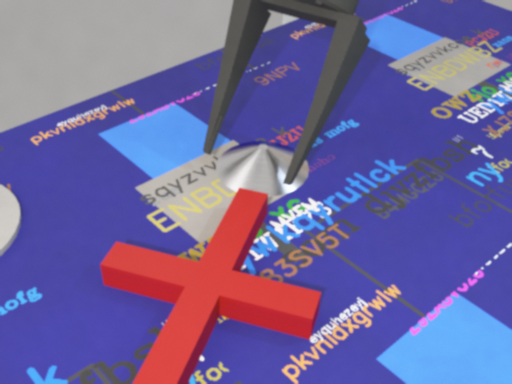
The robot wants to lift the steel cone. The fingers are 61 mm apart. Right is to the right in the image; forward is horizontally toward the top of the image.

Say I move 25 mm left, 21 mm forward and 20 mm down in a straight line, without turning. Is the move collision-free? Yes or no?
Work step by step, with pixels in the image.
Path of the gripper's tip: [245, 168] to [211, 172]
Height above the table: 14 mm to -6 mm
After 15 mm, a finger hits the steel cone at [270, 184].
Answer: No
